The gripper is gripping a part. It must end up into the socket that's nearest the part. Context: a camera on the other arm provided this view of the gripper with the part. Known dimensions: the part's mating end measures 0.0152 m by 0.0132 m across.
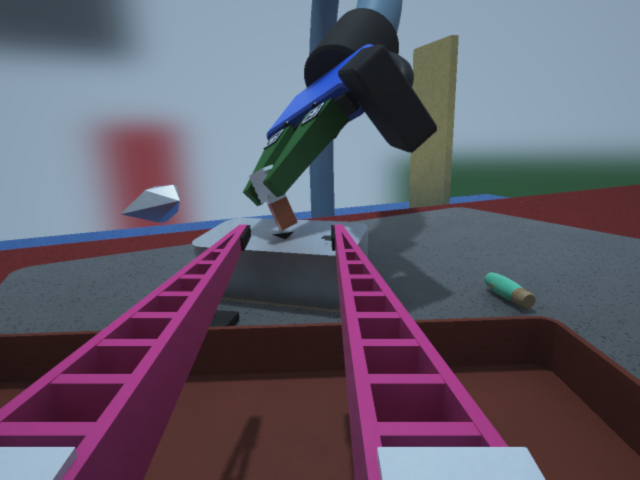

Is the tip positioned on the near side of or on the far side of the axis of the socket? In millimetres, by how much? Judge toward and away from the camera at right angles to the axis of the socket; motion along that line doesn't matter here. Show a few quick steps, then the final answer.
Tip at x=286, y=227, socket at x=283, y=235
Gap along the axis ≈ 3.3 mm
Pushed straight in, it lands at x=286, y=232
Its miss has a component of 2.3 px to the far side
Scale that way ≈ 0.49 px/mm
Offset = 2.3 / 0.49 = 4.7 mm
=> 4.7 mm to the far side
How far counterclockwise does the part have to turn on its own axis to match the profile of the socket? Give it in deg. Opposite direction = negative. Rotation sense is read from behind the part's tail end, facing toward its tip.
24
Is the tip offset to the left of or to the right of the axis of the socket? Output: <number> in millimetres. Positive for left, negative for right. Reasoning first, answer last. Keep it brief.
Tip at x=286, y=227, socket at x=283, y=235
Gap along the axis ≈ 3.3 mm
Pushed straight in, it lands at x=286, y=232
Its miss has a component of 3.4 px right
Scale that way ≈ 1.48 px/mm
Offset = 3.4 / 1.48 = 2.3 mm
=> -2.3
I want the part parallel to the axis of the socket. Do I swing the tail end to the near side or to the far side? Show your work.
If it were straight, the part would be seen about 71° from end-on
It's seen about 86° from end-on
Its tail end leans 86 - 71 = 15° to the far side, so its tip points to the near side
=> Near side
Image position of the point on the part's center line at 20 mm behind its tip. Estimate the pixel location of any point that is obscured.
x=274, y=200
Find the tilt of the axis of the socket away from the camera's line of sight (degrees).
70
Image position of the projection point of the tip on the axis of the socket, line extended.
x=283, y=230
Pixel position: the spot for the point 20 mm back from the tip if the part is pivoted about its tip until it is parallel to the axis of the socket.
x=283, y=199
